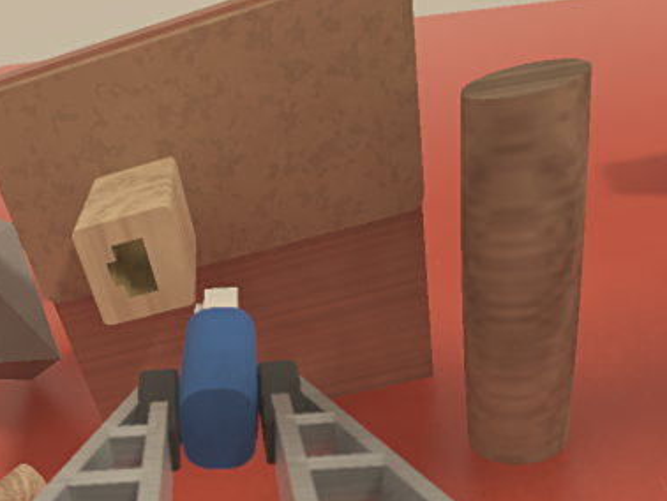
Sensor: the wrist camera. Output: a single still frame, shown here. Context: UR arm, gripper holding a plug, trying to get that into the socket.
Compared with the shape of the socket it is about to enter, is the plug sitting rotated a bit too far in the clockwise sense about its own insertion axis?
Yes
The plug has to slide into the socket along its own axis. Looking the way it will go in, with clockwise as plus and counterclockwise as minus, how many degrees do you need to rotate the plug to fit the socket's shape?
-11°
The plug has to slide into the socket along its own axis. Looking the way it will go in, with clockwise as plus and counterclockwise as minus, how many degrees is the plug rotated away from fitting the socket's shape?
+11°
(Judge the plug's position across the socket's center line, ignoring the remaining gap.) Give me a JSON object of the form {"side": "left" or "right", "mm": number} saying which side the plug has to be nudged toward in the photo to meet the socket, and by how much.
{"side": "left", "mm": 19.1}
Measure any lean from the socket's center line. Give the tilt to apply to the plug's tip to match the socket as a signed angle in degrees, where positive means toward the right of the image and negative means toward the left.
-2°
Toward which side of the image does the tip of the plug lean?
Right
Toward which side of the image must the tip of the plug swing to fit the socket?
Left
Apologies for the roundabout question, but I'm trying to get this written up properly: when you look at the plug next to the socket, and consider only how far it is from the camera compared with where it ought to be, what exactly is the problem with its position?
It's too far from the camera
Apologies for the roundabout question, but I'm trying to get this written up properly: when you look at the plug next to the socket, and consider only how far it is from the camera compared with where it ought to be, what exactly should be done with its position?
Move it closer to the camera
